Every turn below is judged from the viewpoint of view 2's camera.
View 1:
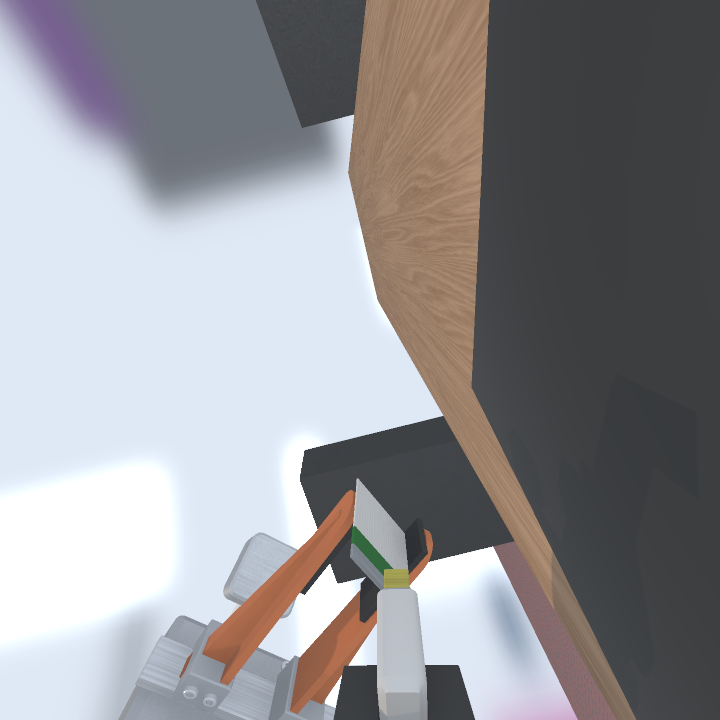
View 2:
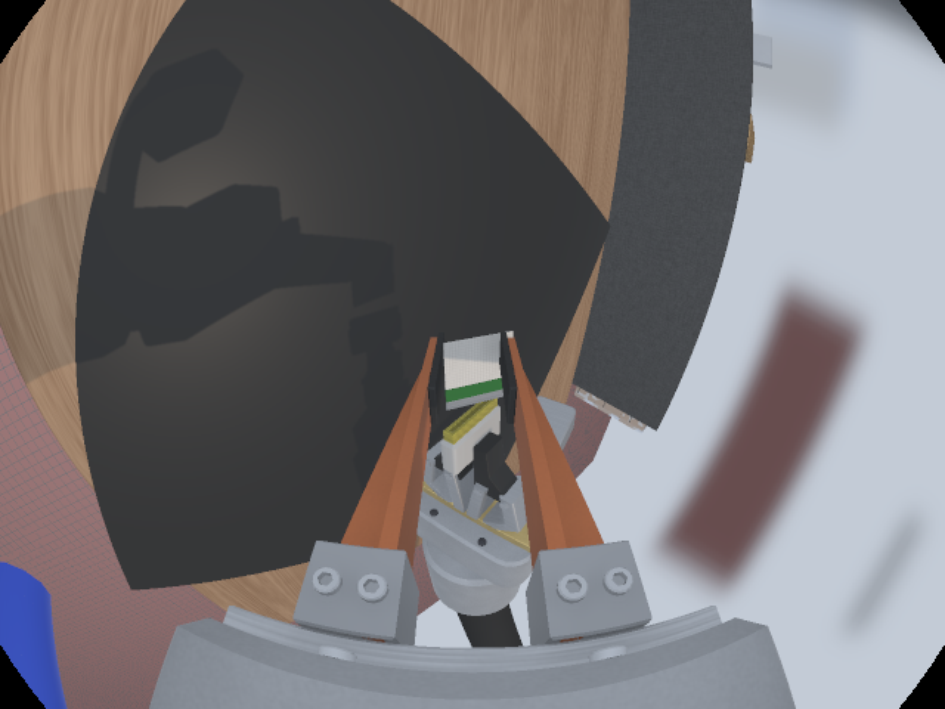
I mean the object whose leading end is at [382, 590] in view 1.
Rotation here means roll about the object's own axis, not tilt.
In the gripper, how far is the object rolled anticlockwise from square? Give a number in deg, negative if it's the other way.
22
